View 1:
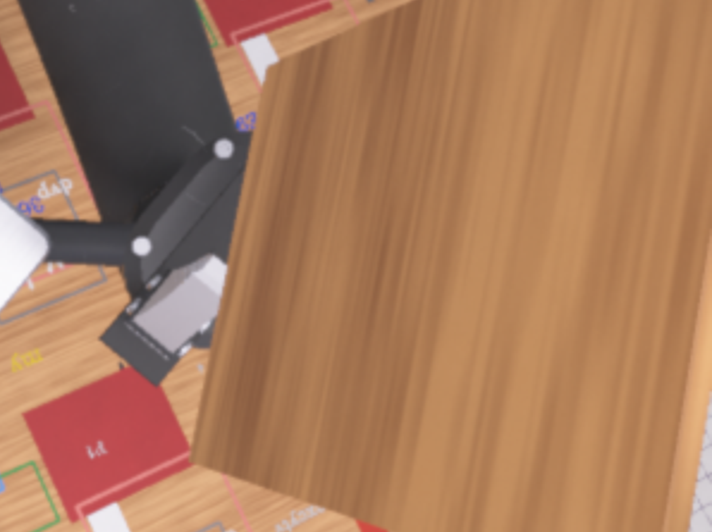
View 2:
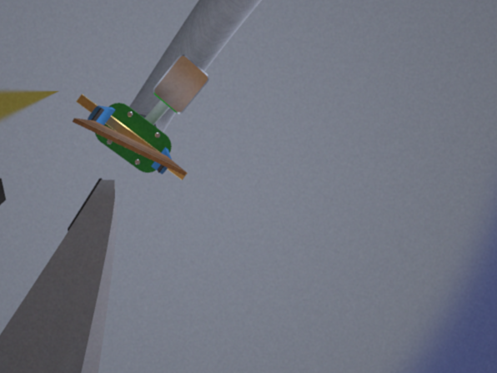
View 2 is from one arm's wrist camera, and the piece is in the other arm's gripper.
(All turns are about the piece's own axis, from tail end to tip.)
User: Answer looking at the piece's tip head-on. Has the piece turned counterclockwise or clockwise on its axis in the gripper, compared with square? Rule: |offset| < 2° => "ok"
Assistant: Counterclockwise

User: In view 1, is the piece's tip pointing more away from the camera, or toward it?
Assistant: Away
